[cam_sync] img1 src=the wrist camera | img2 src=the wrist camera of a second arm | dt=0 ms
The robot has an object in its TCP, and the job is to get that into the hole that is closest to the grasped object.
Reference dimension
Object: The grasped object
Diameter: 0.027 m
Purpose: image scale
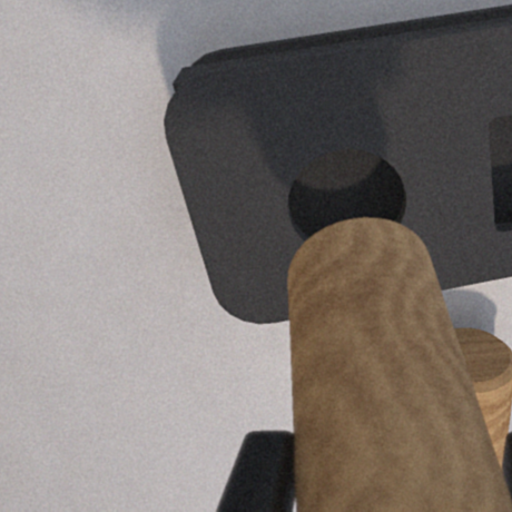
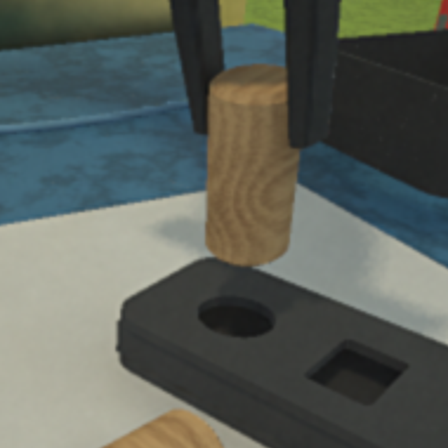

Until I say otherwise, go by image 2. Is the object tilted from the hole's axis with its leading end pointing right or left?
right
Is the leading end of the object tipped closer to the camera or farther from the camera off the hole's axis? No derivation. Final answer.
farther
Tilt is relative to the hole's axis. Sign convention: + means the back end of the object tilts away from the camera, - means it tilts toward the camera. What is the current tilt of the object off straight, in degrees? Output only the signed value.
-7.2
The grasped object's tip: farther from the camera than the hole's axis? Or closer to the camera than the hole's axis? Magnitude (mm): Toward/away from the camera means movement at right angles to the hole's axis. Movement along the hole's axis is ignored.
closer, 0.1 mm
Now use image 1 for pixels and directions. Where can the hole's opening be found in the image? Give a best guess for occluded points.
(348, 204)
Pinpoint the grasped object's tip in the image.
(359, 269)
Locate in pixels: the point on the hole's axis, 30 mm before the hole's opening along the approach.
(361, 277)
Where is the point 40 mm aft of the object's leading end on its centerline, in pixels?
(394, 460)
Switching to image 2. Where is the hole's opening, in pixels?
(236, 316)
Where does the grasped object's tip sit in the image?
(246, 246)
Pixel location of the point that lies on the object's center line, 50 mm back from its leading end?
(256, 99)
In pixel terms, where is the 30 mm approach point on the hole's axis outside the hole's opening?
(248, 238)
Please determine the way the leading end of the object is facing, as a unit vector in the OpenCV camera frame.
[0.07, 0.77, 0.63]
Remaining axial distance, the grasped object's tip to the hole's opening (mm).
26.9 mm
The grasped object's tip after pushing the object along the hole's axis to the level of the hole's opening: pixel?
(235, 316)
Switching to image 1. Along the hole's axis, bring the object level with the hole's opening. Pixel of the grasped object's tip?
(347, 205)
